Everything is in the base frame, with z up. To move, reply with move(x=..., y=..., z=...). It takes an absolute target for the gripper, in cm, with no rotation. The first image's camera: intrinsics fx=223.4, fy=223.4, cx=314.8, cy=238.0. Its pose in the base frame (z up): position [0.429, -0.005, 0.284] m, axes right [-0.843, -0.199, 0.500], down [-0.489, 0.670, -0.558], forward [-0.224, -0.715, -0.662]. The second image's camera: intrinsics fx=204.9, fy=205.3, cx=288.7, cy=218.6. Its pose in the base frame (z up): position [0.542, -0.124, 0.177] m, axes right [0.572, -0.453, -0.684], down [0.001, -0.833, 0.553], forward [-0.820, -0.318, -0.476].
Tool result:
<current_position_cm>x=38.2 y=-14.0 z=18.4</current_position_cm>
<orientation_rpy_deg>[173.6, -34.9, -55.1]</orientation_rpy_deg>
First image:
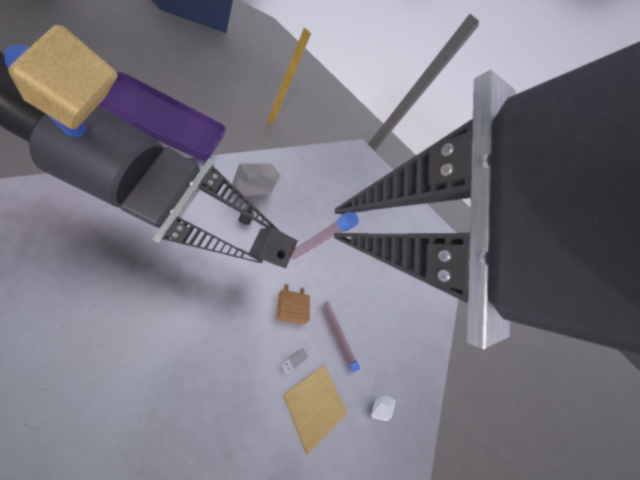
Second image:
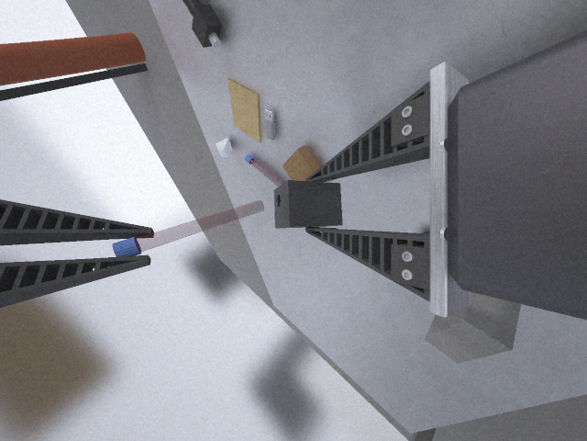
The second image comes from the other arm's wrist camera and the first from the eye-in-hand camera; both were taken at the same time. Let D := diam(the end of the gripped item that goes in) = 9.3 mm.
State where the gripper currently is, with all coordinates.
x=38.2 y=-14.0 z=18.4
